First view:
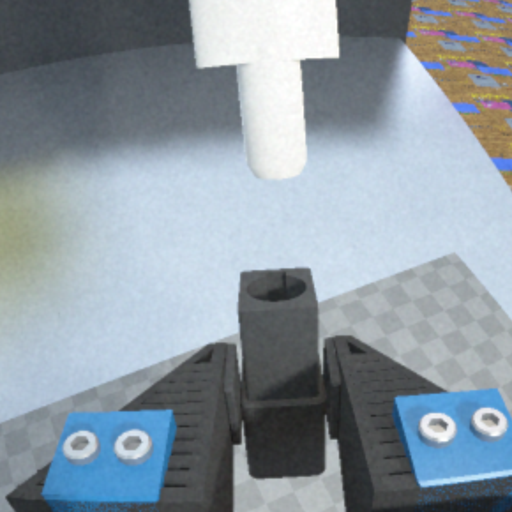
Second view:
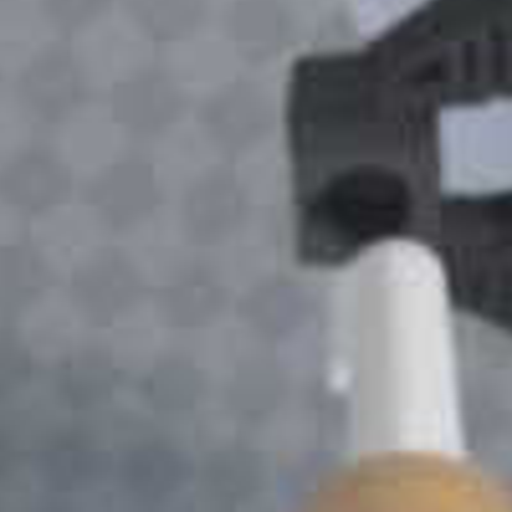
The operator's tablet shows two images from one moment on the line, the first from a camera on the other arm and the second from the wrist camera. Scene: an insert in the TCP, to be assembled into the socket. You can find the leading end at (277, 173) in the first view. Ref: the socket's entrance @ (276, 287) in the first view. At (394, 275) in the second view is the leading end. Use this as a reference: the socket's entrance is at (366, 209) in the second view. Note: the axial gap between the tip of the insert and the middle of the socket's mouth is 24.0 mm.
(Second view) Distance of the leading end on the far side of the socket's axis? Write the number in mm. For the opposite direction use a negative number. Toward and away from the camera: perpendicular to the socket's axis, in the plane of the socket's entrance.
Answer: -1

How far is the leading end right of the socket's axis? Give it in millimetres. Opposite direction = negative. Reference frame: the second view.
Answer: 3

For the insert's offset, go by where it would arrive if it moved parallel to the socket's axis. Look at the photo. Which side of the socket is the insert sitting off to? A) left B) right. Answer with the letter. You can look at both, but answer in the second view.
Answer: B

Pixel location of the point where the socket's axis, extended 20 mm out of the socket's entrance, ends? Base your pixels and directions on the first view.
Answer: (270, 191)

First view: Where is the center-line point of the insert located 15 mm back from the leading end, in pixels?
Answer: (270, 90)

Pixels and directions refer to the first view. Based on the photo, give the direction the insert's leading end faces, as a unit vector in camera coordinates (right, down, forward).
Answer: [0.09, 0.85, 0.52]

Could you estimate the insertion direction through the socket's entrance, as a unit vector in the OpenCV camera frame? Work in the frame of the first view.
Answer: [0.07, 0.85, 0.52]

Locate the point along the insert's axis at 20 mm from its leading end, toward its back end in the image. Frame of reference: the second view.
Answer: (399, 360)

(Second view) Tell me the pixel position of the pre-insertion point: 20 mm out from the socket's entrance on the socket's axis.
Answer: (367, 273)

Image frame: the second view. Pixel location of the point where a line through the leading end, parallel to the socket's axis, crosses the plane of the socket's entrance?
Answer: (390, 198)

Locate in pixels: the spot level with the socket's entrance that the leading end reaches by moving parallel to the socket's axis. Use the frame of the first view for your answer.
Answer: (284, 294)
